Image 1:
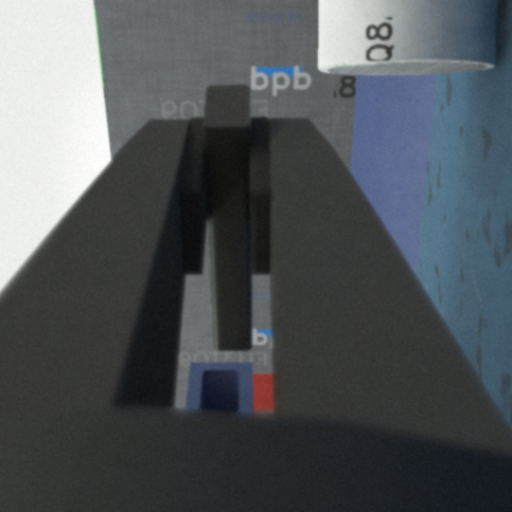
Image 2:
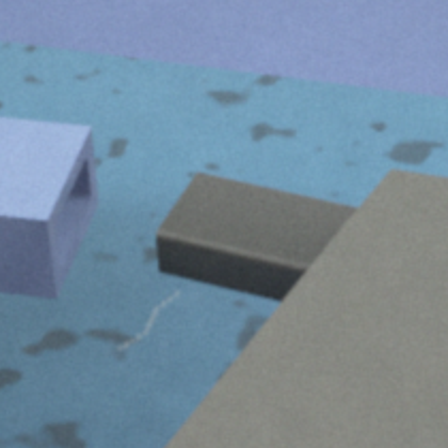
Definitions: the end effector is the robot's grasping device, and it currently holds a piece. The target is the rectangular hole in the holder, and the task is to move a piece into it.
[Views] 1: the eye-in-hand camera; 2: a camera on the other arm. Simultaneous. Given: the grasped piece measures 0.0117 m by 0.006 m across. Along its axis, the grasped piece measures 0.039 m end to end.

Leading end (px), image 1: [233, 325]
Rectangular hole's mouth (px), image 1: [219, 391]
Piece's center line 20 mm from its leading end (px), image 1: [230, 223]
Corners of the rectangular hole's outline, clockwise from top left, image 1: [202, 369], [239, 369], [238, 414], [198, 414]
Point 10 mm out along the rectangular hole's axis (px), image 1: [218, 339]
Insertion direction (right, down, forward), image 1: [0.01, 0.90, 0.44]
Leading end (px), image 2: [179, 221]
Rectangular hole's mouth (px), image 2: [74, 211]
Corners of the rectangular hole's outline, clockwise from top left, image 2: [87, 154], [91, 199], [60, 269], [55, 223]
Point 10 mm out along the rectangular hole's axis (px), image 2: [165, 221]
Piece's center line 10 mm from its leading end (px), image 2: [266, 241]
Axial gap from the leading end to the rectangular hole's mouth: 10.7 mm
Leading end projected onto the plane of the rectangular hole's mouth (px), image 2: [83, 211]
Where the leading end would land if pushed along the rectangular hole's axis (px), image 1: [234, 380]
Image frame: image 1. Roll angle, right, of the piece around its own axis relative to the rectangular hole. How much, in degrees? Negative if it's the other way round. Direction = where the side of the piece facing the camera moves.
0
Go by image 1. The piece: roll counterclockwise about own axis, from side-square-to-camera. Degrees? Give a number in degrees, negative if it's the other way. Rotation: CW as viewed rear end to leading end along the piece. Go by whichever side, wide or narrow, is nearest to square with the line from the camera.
-2
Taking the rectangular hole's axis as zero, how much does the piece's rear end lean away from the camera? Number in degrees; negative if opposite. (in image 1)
-10
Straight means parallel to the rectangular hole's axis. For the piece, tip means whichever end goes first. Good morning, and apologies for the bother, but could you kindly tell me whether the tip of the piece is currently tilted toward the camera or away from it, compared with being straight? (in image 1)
Away
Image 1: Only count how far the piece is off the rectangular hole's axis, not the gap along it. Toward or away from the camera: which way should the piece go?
Toward the camera
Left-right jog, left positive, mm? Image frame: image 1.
2.4 mm
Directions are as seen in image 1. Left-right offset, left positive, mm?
-2.4 mm
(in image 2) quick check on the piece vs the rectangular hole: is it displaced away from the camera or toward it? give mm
away from the camera, 3.7 mm
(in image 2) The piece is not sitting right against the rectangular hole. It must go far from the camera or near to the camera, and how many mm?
Near to the camera, by 3.7 mm.
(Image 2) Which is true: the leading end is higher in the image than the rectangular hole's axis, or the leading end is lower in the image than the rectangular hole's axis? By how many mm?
0.1 mm higher
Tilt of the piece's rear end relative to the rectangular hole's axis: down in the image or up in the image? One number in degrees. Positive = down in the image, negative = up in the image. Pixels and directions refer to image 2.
6
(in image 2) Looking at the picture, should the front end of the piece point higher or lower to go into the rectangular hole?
lower
